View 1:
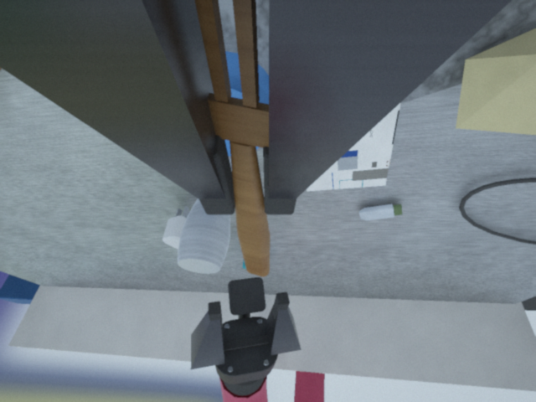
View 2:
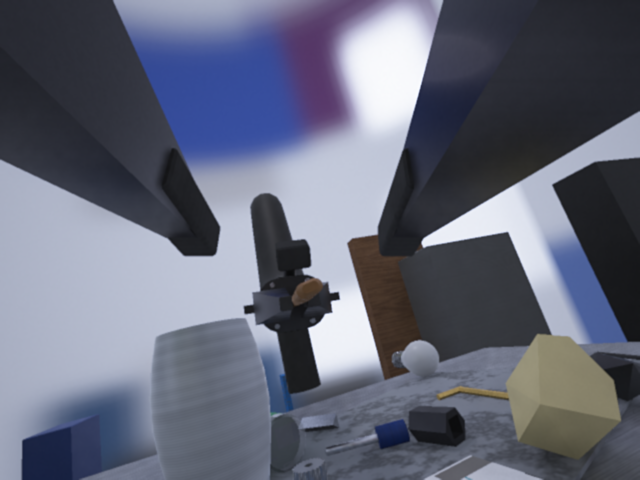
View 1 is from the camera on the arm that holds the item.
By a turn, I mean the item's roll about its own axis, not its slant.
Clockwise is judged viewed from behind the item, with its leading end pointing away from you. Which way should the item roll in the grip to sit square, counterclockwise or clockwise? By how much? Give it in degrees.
counterclockwise, 15.9°
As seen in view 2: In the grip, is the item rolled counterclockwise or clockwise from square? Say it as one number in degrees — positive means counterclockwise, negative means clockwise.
15.9
